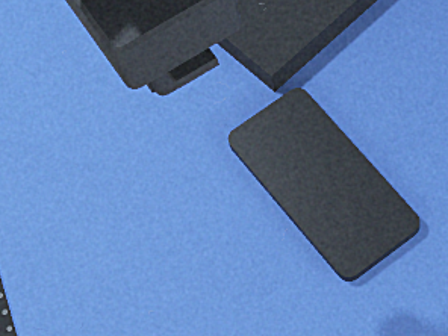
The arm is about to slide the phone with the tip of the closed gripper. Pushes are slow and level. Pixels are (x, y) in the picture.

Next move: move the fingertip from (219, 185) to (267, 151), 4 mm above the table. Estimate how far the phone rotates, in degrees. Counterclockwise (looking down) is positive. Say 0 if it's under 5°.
-17

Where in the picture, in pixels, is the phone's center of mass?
(322, 181)

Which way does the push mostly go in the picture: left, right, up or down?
right
